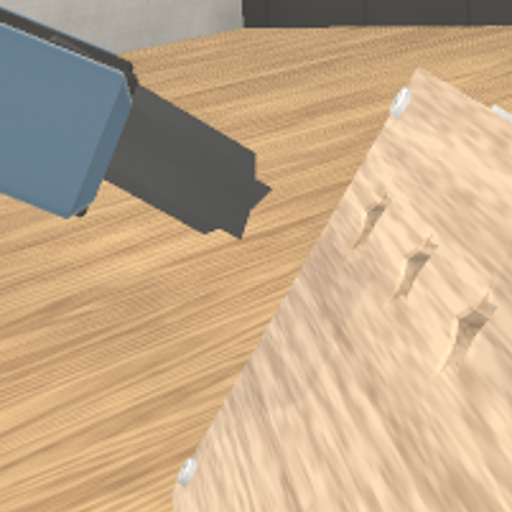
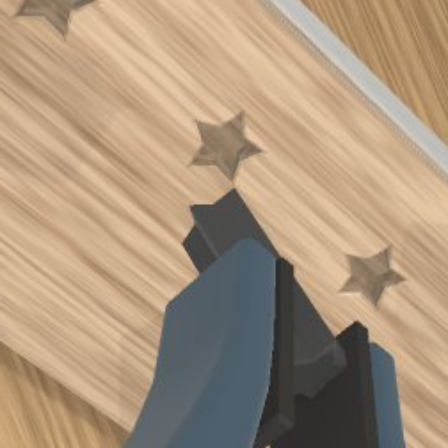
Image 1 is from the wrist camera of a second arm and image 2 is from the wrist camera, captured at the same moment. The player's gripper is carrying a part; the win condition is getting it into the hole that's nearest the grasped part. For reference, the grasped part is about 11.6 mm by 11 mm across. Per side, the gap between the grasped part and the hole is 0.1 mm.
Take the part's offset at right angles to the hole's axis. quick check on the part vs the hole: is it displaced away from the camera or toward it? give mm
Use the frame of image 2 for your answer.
away from the camera, 2.1 mm
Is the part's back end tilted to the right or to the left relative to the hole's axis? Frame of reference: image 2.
Right
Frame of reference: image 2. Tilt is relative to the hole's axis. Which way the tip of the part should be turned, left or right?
It should be turned to the right.
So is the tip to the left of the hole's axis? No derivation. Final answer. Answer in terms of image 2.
Yes
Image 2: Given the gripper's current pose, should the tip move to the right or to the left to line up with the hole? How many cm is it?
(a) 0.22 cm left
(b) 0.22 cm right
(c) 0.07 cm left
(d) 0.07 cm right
b
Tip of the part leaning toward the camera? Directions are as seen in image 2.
Yes
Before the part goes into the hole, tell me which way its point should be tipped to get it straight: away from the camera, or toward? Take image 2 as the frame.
Away
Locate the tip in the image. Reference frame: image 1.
(239, 201)
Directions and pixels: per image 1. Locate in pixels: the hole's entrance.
(412, 267)
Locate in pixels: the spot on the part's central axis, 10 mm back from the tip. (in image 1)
(179, 166)
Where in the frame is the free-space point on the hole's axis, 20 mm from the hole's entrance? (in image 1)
(269, 188)
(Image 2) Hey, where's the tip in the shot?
(214, 218)
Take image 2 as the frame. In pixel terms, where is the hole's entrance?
(224, 148)
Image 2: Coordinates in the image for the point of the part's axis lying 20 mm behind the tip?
(272, 310)
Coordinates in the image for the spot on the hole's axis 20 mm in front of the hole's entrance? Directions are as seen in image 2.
(228, 198)
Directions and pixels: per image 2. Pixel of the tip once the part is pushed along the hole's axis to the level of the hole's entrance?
(211, 161)
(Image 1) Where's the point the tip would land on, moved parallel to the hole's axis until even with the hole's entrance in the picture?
(399, 289)
